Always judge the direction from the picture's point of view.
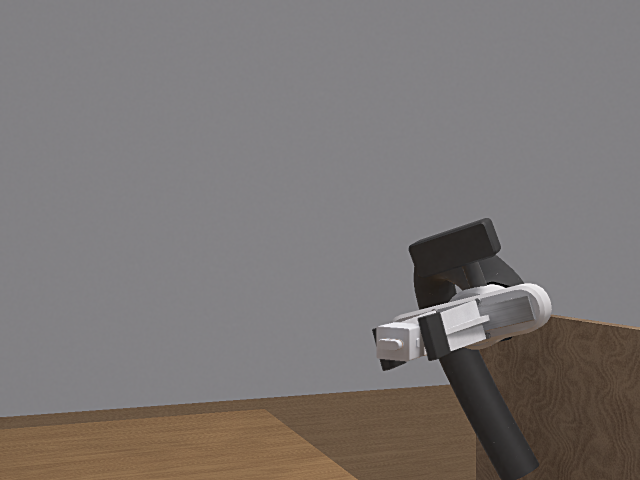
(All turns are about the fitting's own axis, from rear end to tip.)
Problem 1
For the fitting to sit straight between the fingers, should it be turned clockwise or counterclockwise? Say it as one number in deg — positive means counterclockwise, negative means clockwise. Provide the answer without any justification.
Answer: 16
